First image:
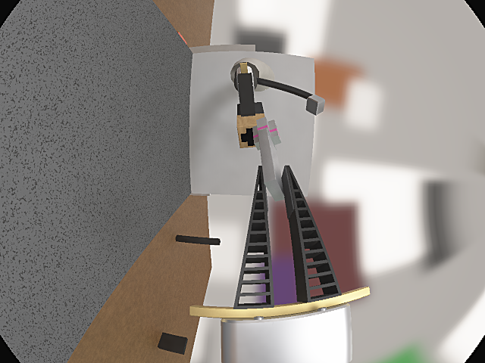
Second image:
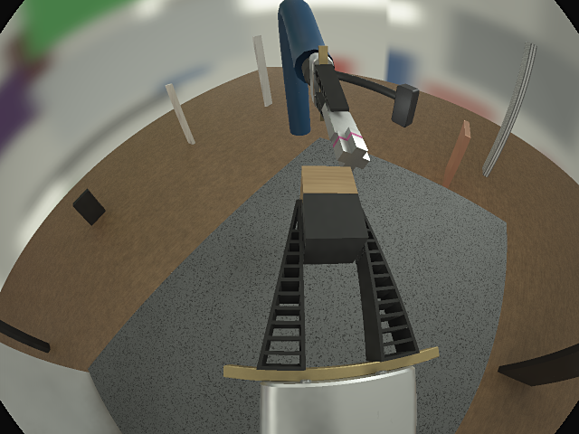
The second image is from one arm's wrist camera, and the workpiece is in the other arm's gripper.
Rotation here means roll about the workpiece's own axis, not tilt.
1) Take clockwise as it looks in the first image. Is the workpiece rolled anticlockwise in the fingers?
Yes
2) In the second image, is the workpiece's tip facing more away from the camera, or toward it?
Toward
